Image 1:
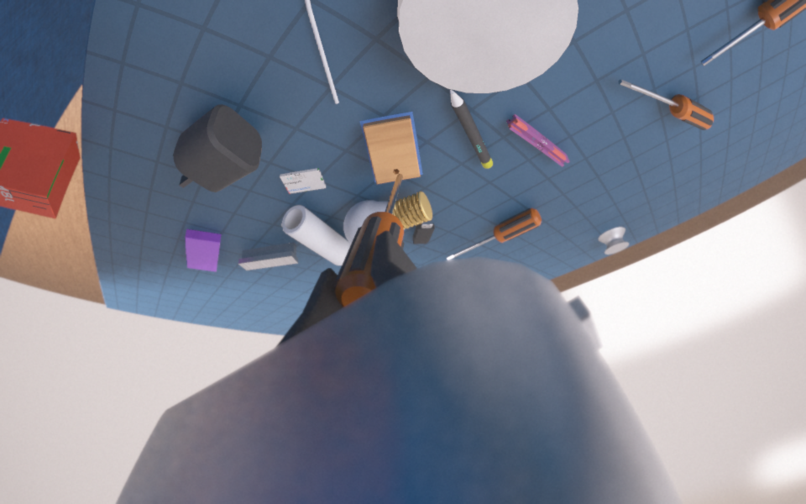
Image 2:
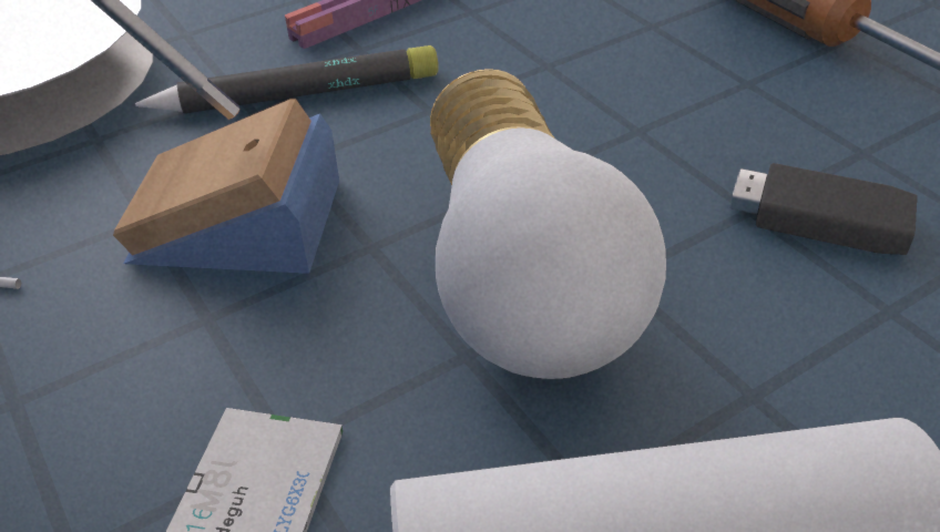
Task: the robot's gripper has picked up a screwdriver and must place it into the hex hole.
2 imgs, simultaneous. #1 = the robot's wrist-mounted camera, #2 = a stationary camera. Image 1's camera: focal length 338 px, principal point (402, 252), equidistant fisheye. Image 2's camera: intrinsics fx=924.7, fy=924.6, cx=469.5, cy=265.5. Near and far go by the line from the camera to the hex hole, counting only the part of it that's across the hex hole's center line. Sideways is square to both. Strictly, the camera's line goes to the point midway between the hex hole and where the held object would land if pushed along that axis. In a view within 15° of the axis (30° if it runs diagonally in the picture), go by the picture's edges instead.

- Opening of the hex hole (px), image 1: (396, 171)
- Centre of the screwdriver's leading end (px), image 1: (400, 176)
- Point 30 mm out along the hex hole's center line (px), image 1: (397, 193)
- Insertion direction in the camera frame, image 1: [-0.04, -0.64, 0.77]
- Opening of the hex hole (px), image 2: (251, 145)
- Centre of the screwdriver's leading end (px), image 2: (234, 113)
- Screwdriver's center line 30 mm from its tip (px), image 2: (128, 20)
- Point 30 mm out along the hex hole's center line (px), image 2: (167, 38)
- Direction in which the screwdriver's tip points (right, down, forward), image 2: [0.59, 0.54, 0.60]
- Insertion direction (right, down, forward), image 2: [0.45, 0.68, 0.58]
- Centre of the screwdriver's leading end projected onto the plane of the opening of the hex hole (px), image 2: (254, 138)
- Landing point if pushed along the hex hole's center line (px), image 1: (399, 171)
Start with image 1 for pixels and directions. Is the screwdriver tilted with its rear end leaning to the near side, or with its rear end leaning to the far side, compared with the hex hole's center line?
Near side
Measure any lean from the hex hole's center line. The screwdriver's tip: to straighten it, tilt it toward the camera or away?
Toward, by 8°.
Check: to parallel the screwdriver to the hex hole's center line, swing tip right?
No
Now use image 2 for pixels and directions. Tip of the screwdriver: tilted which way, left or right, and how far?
11° to the right
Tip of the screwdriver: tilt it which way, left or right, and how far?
11° to the left
